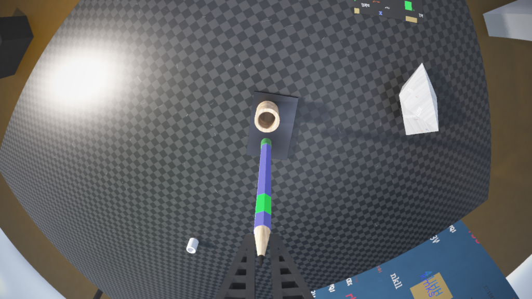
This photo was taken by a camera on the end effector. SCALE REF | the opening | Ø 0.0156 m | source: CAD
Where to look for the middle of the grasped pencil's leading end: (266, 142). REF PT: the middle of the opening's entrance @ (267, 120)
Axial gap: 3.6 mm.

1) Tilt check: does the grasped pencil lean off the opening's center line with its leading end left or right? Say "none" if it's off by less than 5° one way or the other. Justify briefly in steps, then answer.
Leading end at (266, 142)
50 mm back along its center line: (265, 169)
If it were straight, that would be at (265, 169)
The difference has a component of 0.0 px left
At about 1.43 px/mm, that's 0.0 / 1.43 = 0.0 mm
Its back end leans asin(0.0 / 50) = 0° that way
=> none
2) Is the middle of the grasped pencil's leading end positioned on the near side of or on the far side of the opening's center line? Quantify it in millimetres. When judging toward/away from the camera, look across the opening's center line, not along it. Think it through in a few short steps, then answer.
Leading end at (266, 142), opening at (267, 120)
Gap along the axis ≈ 3.6 mm
Pushed straight in, it lands at (266, 140)
Its miss has a component of 20.2 px to the far side
Scale that way ≈ 1.06 px/mm
Offset = 20.2 / 1.06 = 19.1 mm
=> Far side, 19.1 mm
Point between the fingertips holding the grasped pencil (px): (262, 236)
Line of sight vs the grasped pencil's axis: 22°
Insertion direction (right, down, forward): [0.02, -0.41, 0.91]
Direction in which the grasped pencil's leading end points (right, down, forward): [0.02, -0.41, 0.91]
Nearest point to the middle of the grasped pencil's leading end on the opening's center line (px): (266, 121)
